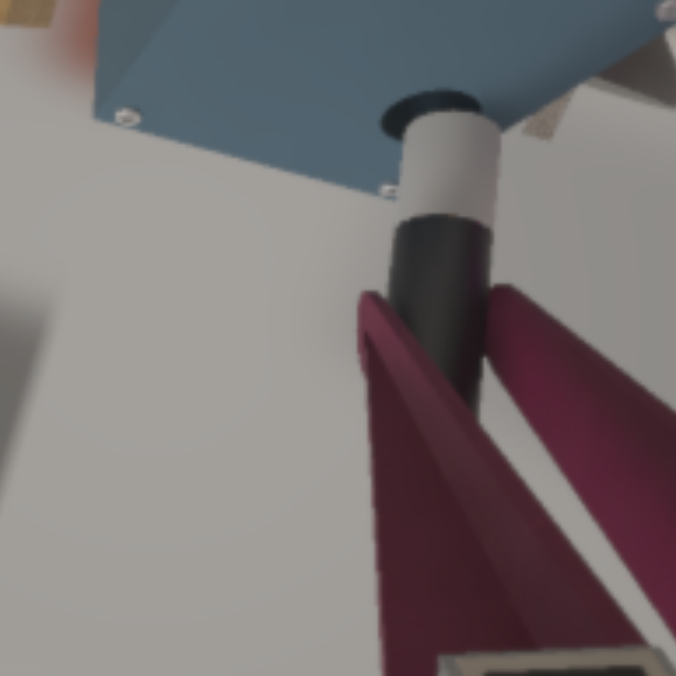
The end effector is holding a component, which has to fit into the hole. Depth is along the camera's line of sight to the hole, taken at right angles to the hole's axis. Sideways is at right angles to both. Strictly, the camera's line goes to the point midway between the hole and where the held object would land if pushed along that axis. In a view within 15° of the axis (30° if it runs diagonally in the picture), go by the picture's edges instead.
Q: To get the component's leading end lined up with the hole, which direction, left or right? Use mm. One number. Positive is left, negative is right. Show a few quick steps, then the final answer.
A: Leading end at (452, 134), hole at (430, 118)
Gap along the axis ≈ 2.3 mm
Pushed straight in, it lands at (451, 124)
Its miss has a component of 20.6 px right
Scale that way ≈ 5.32 px/mm
Offset = 20.6 / 5.32 = 3.9 mm
Answer: 3.9
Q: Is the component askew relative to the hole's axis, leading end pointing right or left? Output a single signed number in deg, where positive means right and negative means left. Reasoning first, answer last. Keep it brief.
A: Leading end at (452, 134)
30 mm back along its center line: (439, 272)
If it were straight, that would be at (468, 272)
The difference has a component of 28.8 px left
At about 5.61 px/mm, that's 28.8 / 5.61 = 5.1 mm
Its back end leans asin(5.1 / 30) = 10° that way, so its leading end points right
Answer: 10
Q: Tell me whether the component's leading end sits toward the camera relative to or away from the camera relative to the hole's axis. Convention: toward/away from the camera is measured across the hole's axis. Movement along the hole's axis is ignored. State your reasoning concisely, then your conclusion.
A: Leading end at (452, 134), hole at (430, 118)
Gap along the axis ≈ 2.3 mm
Pushed straight in, it lands at (451, 124)
Its miss has a component of 10.2 px away from the camera
Scale that way ≈ 2.64 px/mm
Offset = 10.2 / 2.64 = 3.9 mm
Answer: away
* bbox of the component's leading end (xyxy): [405, 109, 501, 157]
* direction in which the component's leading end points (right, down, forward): [0.19, -0.93, 0.30]
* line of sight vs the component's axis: 59°
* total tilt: 10°
